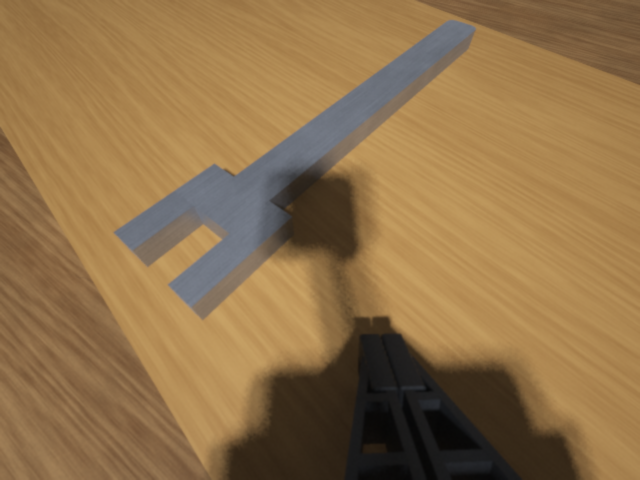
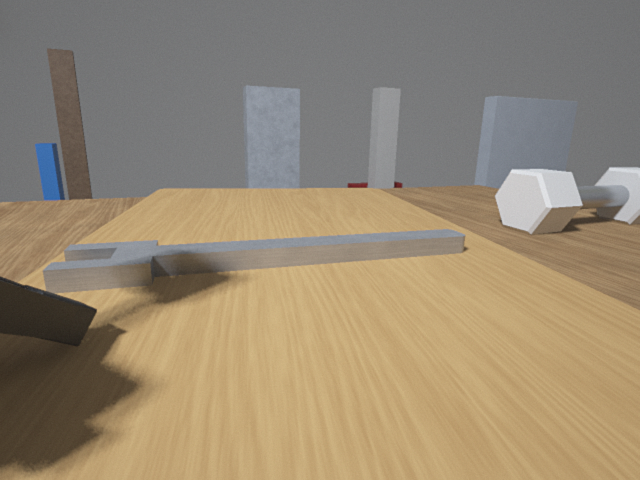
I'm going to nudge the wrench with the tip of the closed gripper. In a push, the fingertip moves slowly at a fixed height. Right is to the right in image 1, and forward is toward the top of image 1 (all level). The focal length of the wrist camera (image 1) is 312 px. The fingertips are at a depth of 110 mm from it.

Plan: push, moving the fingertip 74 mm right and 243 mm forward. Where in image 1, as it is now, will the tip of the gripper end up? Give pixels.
(440, 34)

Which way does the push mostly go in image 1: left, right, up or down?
up

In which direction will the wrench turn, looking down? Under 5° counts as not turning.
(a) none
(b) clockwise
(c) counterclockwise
c

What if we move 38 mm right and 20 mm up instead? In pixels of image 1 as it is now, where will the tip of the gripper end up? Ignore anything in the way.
(515, 336)

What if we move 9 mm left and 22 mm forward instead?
(349, 293)

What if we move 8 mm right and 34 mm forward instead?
(389, 267)
